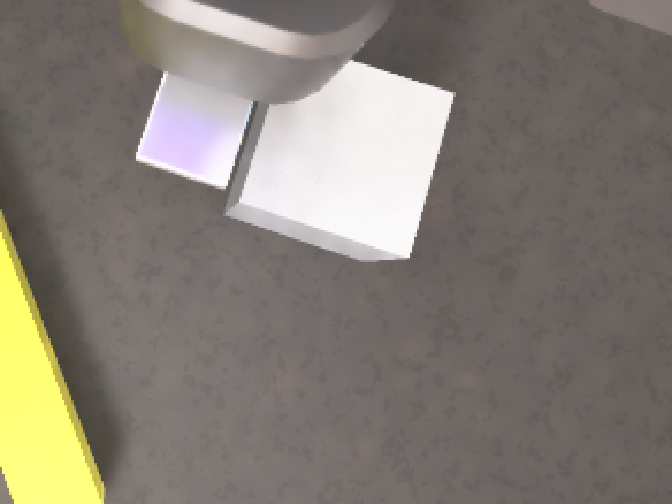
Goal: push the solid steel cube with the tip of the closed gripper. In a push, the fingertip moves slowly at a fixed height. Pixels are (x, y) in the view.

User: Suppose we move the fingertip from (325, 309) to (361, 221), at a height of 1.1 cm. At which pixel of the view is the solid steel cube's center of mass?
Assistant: (329, 159)

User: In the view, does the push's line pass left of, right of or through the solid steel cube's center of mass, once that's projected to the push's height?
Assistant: Right of it

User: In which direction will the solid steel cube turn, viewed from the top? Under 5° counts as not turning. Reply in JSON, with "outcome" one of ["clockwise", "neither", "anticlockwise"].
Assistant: {"outcome": "anticlockwise"}
